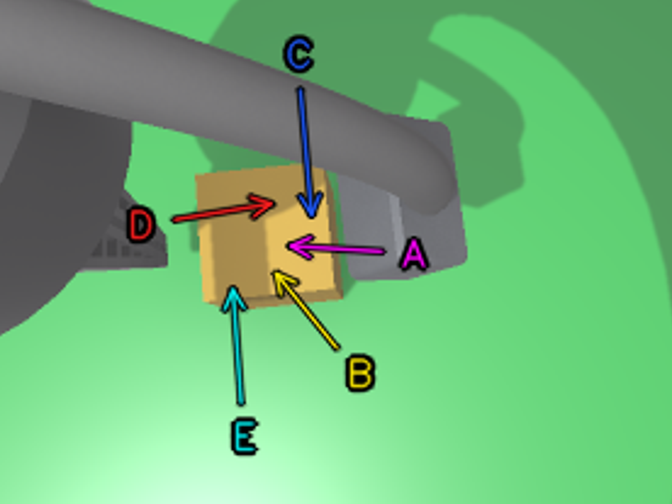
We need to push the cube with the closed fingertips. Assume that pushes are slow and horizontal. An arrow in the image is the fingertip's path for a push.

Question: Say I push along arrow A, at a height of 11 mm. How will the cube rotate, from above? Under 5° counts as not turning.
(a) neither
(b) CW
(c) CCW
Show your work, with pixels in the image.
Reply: The push goes from (382, 251) to (290, 246).
In the image, it goes mostly left.
The center of mass is at (275, 241). Projected to the push's height, it's at (280, 246).
The push's line passes through the center of mass.
Pushing left, through the center of mass, slides it with almost no turn.
Answer: a
